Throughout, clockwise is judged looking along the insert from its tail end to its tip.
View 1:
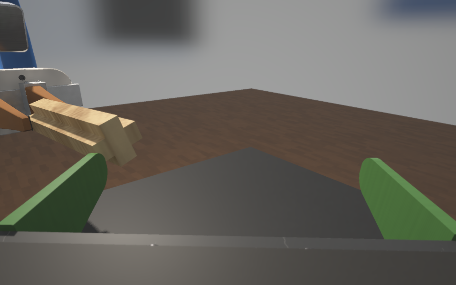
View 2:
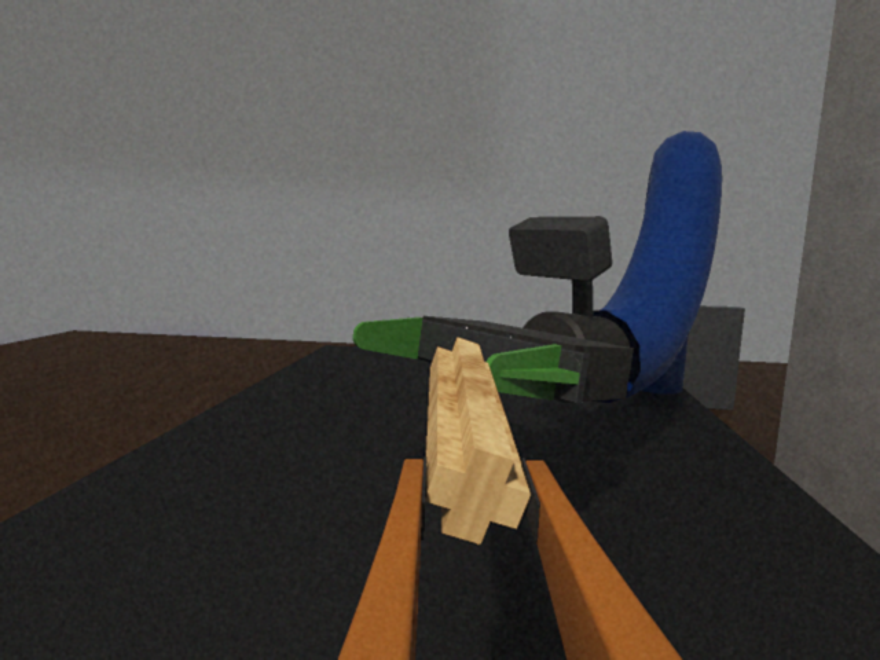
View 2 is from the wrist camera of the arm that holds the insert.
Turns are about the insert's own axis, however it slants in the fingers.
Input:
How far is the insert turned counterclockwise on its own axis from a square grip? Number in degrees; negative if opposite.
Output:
-18
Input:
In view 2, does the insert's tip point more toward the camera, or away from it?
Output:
away
